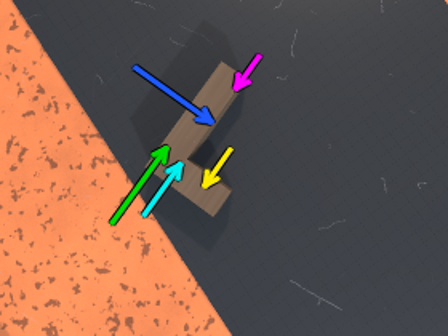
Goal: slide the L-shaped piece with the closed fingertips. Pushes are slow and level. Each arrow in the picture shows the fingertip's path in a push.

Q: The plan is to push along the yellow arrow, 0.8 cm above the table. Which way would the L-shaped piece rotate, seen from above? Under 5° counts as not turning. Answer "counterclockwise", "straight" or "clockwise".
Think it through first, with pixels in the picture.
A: The push goes from (230, 149) to (205, 185).
In the picture, it goes mostly down.
The center of mass is at (199, 141).
The push's line passes right of the center of mass.
Pushing down, right of the center of mass, turns it clockwise.
Answer: clockwise
